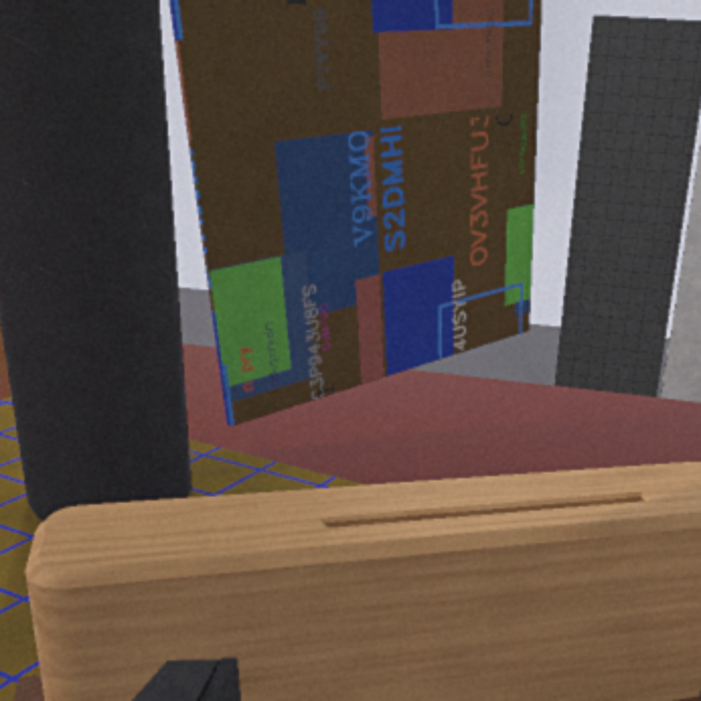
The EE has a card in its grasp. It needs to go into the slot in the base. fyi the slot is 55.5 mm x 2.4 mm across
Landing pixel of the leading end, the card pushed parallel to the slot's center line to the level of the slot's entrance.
[391, 527]
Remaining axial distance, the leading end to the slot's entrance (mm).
25.1 mm
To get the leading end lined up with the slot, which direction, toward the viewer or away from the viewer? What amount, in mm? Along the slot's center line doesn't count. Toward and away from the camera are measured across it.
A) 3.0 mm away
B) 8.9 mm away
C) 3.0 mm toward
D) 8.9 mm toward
B
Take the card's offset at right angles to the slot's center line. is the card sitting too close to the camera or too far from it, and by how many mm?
too close to the camera, 8.9 mm
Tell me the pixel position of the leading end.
[396, 372]
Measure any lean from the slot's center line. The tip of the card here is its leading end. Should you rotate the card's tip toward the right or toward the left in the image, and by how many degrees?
Toward the left, 3°
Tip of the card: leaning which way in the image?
Right
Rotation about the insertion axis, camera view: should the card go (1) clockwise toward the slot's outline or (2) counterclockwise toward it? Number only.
1
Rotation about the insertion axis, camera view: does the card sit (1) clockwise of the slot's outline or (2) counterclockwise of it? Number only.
2
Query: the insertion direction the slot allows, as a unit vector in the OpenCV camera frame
[-0.06, 0.92, 0.40]
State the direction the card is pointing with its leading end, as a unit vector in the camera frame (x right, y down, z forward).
[0.00, 0.88, 0.48]
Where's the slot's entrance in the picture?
[494, 508]
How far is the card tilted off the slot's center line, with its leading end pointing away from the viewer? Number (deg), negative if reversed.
5
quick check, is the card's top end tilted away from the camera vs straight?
no
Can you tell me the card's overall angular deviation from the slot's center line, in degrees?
6
